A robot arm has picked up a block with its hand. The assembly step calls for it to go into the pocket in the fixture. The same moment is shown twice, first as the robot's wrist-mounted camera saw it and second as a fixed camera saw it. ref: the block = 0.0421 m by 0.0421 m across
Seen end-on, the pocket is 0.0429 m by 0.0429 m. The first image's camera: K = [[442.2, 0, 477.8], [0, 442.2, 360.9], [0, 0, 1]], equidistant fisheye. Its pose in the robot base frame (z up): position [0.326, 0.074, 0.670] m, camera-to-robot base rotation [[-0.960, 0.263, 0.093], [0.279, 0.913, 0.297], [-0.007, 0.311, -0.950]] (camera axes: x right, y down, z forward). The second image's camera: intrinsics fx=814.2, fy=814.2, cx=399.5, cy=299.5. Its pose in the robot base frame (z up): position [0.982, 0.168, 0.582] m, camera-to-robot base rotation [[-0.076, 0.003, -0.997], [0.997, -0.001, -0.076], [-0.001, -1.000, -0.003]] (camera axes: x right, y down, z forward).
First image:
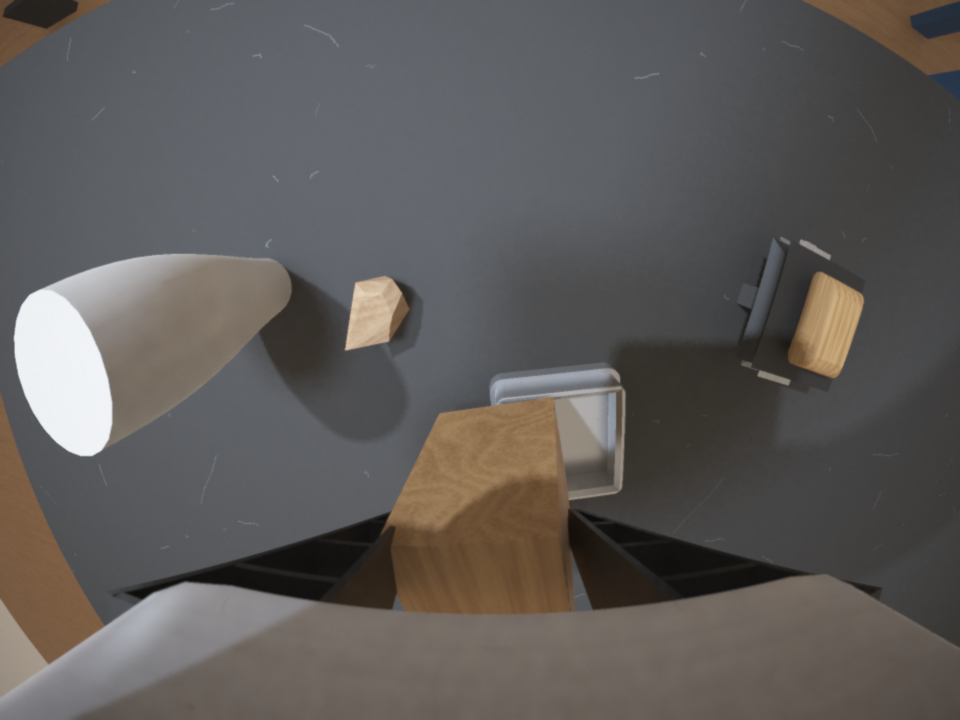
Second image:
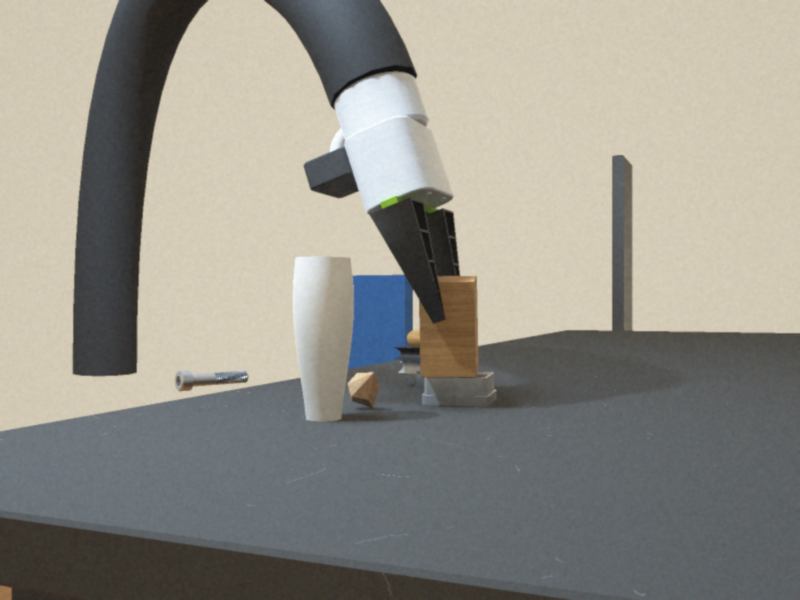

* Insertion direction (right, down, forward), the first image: [0.01, -0.31, 0.95]
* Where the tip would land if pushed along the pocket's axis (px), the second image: (450, 376)
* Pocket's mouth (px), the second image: (459, 374)
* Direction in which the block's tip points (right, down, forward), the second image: [0.03, 0.99, 0.13]
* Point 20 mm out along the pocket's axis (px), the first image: (573, 478)
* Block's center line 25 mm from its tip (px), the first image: (500, 493)
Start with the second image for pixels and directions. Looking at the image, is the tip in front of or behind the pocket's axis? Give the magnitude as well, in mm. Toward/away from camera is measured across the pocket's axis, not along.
21.8 mm in front
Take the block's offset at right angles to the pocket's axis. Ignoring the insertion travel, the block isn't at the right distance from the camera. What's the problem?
It's too close to the camera.
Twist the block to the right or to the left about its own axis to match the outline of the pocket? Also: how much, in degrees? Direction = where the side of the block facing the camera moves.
6 deg left
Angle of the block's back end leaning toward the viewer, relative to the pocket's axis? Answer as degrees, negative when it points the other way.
+7
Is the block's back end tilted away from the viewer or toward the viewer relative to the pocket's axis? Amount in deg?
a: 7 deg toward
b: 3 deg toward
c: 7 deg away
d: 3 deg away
a
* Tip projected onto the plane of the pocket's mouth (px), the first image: (505, 449)
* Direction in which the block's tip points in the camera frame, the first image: [0.13, -0.32, 0.94]
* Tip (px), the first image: (506, 454)
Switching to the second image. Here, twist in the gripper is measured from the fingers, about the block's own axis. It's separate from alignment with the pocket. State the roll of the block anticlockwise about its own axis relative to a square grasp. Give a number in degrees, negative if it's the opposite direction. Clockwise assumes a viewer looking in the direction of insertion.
+13
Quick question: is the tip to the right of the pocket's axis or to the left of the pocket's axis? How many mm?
7.5 mm left
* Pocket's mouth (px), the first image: (564, 450)
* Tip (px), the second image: (450, 371)
